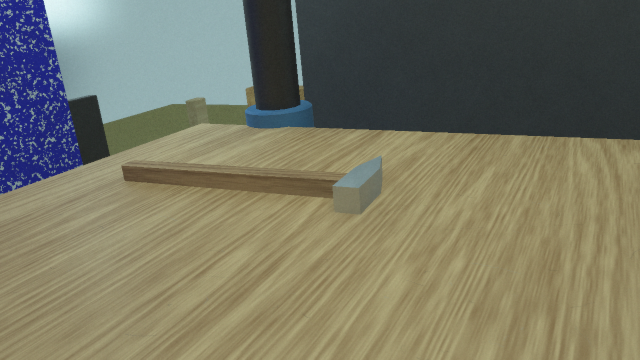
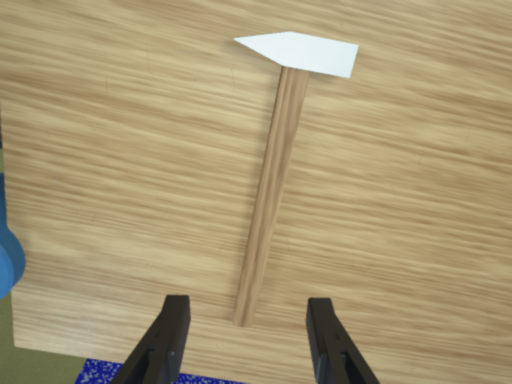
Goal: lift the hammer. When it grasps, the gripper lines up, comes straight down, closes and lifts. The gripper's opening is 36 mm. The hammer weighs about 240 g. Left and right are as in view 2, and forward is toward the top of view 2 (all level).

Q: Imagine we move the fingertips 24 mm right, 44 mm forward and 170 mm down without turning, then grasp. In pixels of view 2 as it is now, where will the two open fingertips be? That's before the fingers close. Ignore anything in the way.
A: (261, 83) and (313, 84)

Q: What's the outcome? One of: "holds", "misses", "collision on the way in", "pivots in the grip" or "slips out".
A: holds
